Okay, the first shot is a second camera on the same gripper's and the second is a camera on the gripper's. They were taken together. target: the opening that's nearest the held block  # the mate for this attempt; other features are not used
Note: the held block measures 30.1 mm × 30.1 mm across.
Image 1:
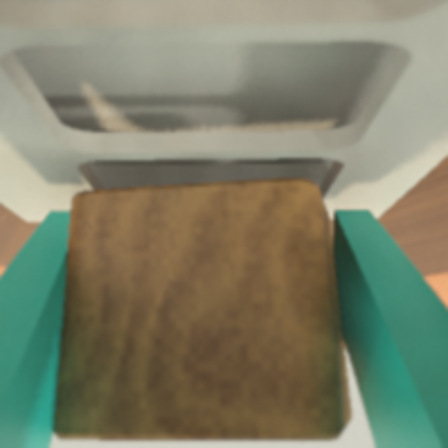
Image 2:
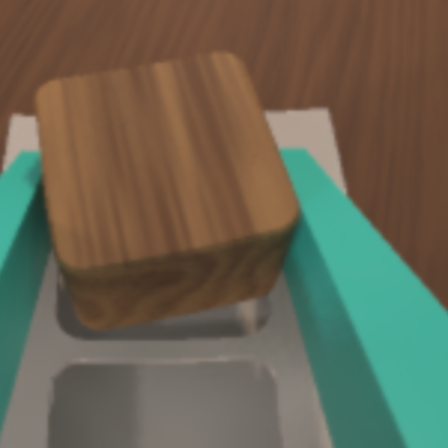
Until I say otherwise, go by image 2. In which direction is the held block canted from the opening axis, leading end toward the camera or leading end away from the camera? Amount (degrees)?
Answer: 0°
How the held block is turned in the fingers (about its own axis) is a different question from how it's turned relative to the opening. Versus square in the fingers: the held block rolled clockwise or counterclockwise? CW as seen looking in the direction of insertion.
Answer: Counterclockwise
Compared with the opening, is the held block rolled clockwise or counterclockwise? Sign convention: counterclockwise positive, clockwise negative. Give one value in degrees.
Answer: +11
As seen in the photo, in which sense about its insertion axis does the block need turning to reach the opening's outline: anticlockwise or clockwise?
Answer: clockwise
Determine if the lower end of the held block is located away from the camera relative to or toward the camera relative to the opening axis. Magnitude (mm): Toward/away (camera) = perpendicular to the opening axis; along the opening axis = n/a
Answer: Away, 2 mm
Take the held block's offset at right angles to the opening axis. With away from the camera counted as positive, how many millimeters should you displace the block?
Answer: -2 mm
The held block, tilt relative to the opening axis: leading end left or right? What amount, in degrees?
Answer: Right, 1°
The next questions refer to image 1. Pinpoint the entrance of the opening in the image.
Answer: (211, 187)
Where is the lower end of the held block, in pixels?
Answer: (211, 206)
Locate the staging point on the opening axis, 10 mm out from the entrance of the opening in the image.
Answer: (212, 271)
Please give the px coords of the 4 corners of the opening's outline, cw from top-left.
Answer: (70, 160), (349, 157), (317, 208), (108, 209)
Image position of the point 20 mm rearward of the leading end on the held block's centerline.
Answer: (215, 387)
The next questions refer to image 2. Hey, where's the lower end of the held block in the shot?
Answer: (161, 230)
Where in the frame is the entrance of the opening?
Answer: (161, 247)
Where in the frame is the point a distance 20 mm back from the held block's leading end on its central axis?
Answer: (159, 166)
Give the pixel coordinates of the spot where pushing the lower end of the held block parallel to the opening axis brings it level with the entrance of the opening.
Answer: (161, 235)
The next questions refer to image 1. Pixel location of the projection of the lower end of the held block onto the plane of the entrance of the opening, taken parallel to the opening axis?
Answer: (210, 190)
